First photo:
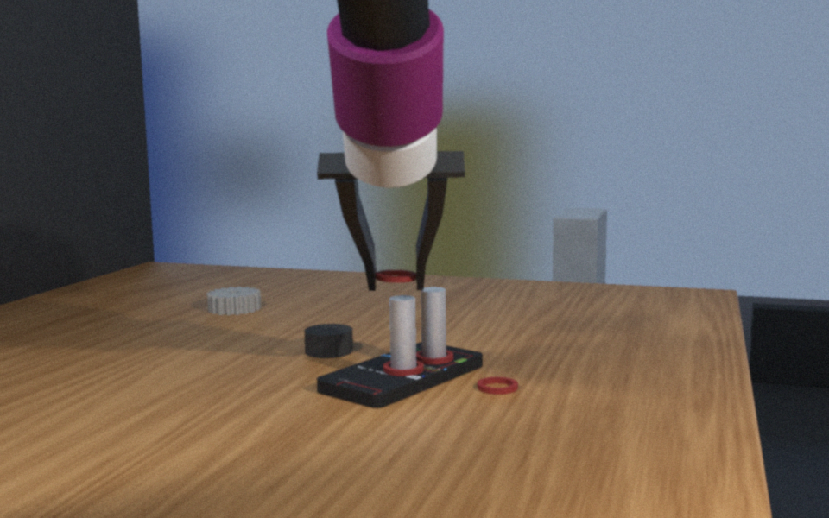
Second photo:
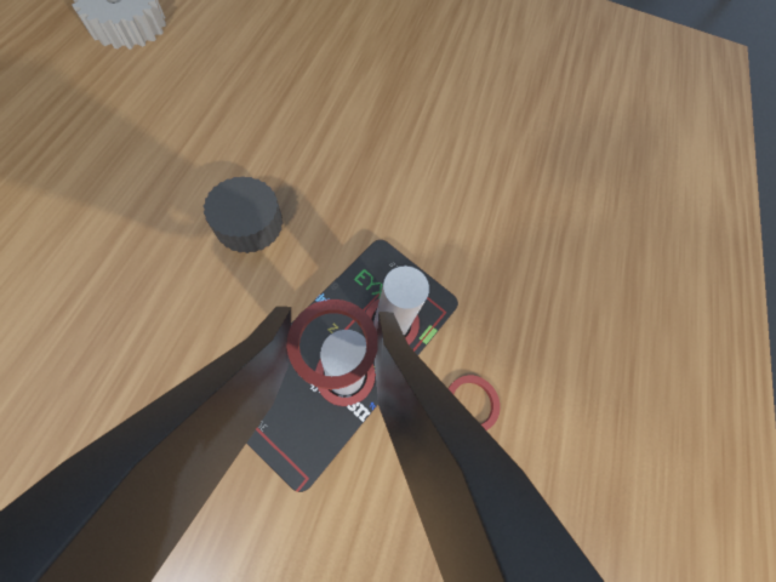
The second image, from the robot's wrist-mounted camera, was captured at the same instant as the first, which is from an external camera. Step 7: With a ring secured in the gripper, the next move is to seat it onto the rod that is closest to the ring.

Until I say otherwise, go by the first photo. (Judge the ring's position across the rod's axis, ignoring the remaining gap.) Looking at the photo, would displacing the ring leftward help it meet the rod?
No
